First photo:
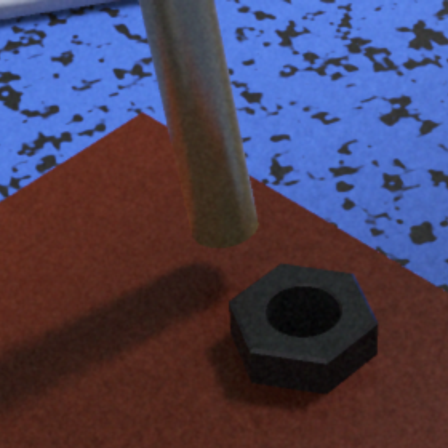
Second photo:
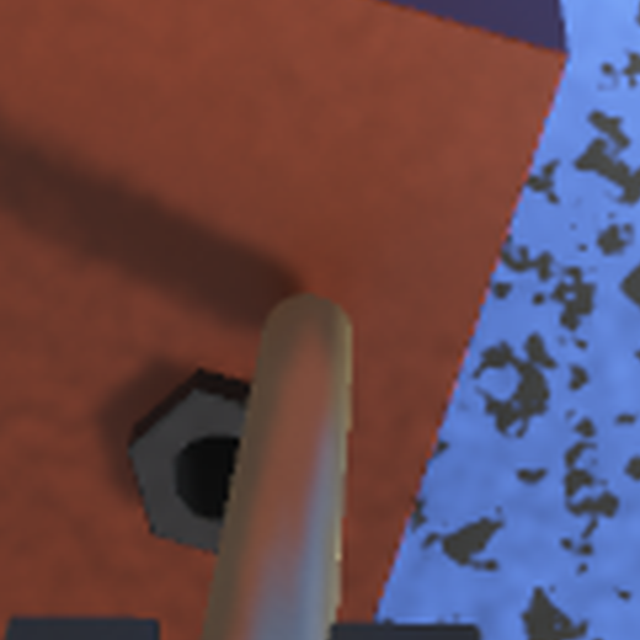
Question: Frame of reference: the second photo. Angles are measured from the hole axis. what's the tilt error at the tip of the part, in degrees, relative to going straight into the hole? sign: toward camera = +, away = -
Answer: -8.8°
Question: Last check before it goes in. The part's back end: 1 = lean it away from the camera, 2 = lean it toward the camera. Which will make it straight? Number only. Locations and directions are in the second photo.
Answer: 1
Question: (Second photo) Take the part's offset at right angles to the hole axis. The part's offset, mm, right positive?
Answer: 6 mm
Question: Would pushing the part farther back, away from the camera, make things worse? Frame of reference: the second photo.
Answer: No
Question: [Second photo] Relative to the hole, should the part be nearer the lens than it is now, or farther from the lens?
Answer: Farther
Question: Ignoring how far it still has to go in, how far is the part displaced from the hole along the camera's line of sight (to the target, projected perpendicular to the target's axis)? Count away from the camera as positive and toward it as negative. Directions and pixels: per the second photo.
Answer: -15 mm
